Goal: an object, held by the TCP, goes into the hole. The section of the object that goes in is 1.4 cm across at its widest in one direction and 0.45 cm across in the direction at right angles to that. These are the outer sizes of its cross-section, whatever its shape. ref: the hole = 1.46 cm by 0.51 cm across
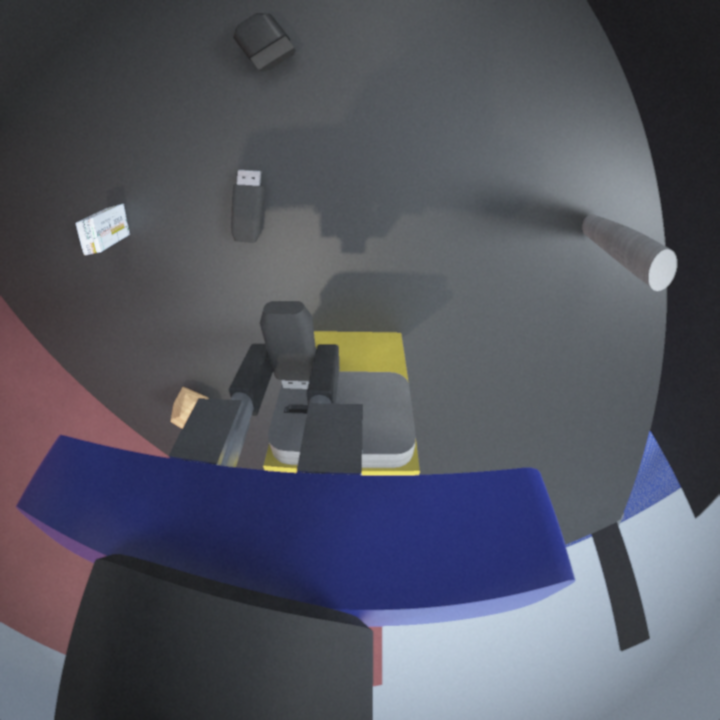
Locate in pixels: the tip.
[299, 385]

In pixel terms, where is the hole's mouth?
[299, 409]

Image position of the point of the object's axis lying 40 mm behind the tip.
[285, 320]

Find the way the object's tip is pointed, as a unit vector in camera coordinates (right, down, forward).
[-0.02, 0.66, 0.75]

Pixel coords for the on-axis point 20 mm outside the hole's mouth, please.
[294, 380]

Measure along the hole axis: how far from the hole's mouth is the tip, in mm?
19.9 mm

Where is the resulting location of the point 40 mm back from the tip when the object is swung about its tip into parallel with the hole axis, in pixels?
[287, 309]

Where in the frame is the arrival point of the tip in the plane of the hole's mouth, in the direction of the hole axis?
[303, 413]

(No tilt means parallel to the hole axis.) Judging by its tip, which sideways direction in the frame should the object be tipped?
Left

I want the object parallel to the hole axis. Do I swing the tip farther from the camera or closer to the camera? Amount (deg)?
Closer, 10°

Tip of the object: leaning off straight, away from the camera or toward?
Away

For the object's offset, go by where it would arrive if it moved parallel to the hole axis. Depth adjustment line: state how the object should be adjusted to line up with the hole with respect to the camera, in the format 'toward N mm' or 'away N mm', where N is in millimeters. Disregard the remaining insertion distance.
away 3.6 mm
